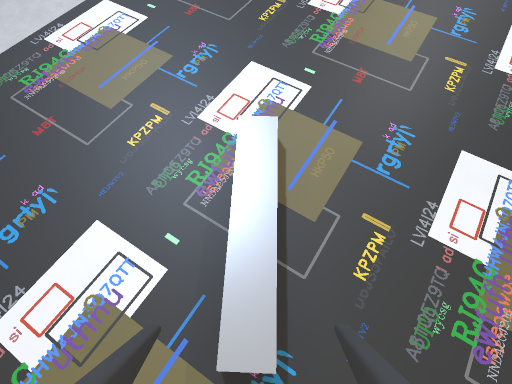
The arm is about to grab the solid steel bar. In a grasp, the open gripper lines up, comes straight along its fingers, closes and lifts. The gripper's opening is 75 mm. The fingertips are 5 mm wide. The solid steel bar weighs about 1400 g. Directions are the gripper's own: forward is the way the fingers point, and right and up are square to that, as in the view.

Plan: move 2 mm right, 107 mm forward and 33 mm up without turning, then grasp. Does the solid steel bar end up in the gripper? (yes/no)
yes

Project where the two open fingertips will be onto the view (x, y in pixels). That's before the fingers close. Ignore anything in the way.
(205, 224) and (302, 224)

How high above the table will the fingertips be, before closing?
13 mm

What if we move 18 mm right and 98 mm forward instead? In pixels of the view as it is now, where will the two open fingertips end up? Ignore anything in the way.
(225, 270) and (326, 269)

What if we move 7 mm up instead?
(160, 313) and (334, 313)

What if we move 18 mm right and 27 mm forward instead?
(212, 305) and (356, 304)

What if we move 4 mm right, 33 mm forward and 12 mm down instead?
(187, 324) and (327, 323)

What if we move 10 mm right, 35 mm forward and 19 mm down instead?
(199, 335) and (337, 334)

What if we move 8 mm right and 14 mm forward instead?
(187, 315) and (345, 315)

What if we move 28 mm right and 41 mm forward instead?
(233, 296) and (367, 295)

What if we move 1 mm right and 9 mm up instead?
(162, 308) and (336, 307)
